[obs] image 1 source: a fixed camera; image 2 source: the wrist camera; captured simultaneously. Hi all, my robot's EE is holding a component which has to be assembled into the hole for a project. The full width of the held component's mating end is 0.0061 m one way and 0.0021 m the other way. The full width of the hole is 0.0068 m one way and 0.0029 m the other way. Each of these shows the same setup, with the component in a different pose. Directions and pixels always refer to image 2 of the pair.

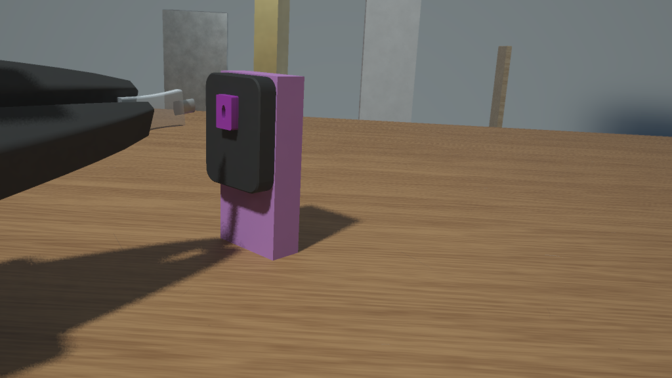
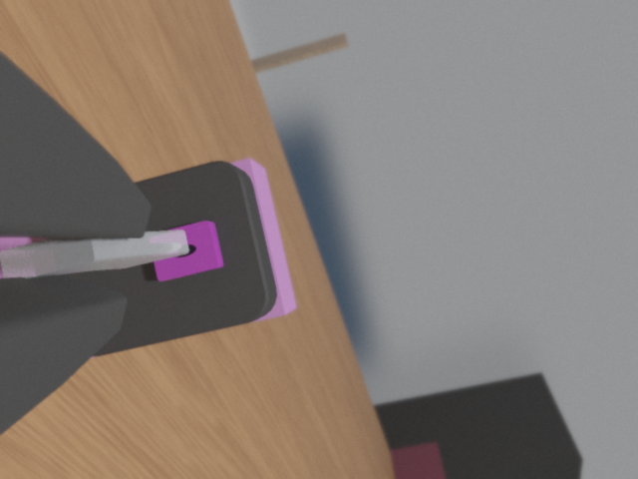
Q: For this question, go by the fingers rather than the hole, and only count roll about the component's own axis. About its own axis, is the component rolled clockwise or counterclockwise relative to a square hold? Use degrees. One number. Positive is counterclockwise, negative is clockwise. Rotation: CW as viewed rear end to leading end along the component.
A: 27.4
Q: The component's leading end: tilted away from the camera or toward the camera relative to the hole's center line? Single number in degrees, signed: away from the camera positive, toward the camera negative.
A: -5.3
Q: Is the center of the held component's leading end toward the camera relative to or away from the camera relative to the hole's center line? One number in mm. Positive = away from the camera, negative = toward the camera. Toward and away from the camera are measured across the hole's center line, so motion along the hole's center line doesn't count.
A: -3.8
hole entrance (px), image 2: [183, 251]
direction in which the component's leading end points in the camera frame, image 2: [0.23, -0.02, 0.97]
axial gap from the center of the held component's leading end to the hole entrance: 16.1 mm

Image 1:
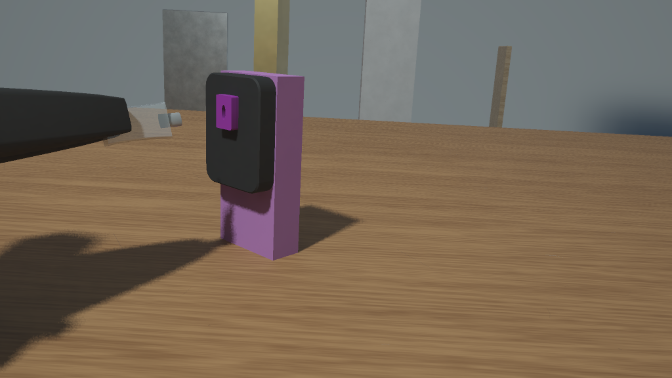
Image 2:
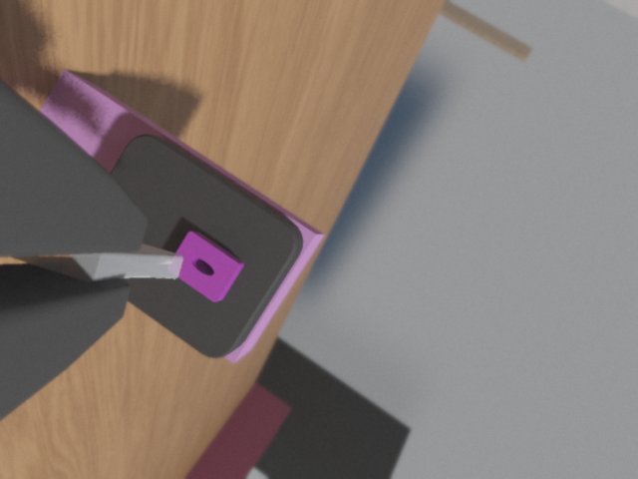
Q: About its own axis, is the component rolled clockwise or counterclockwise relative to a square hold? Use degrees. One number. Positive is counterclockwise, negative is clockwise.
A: 0.0
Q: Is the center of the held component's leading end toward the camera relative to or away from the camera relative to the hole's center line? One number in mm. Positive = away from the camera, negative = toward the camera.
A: 0.3
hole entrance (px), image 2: [202, 266]
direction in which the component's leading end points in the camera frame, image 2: [0.16, 0.06, 0.99]
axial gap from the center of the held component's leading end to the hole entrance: 21.4 mm

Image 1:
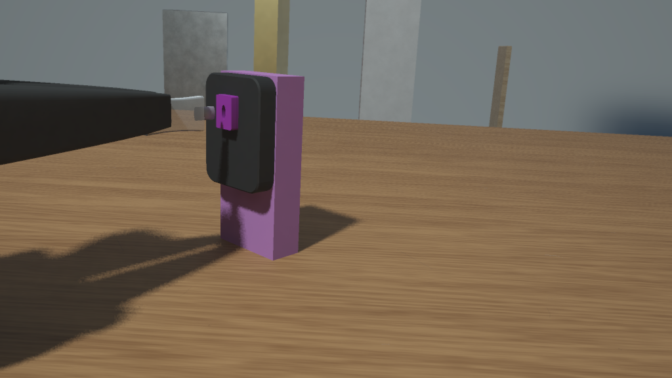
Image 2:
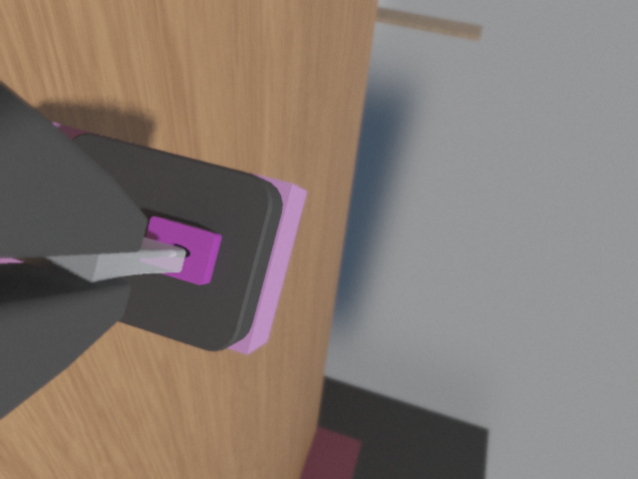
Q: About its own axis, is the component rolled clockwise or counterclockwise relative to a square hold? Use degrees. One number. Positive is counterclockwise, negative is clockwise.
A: 0.0
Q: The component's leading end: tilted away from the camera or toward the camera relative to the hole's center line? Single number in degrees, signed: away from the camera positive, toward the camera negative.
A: 0.0
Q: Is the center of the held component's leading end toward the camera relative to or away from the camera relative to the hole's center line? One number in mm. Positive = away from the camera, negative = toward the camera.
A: 0.0
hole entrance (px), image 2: [176, 250]
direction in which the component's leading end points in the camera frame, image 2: [0.18, 0.01, 0.98]
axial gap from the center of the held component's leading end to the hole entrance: 5.5 mm

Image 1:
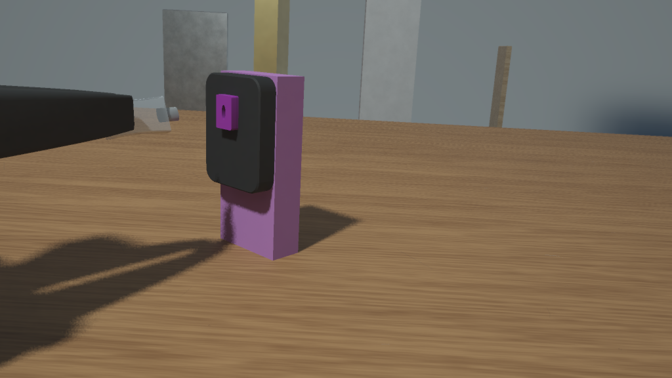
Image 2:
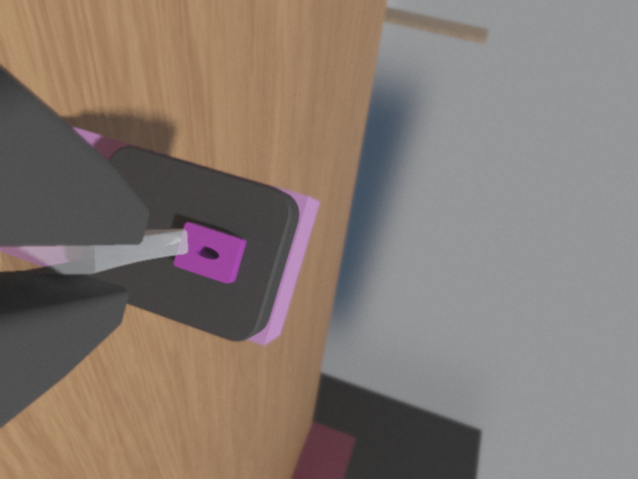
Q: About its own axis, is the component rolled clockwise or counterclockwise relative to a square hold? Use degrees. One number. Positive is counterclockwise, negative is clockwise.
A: 16.2
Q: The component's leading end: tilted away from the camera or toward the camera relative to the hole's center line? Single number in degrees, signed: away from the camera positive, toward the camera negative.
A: -2.2
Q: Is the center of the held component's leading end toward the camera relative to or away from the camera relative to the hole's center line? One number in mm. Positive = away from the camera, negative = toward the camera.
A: -0.9
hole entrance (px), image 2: [206, 252]
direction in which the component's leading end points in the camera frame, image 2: [0.22, -0.07, 0.97]
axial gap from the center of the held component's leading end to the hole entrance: 22.3 mm
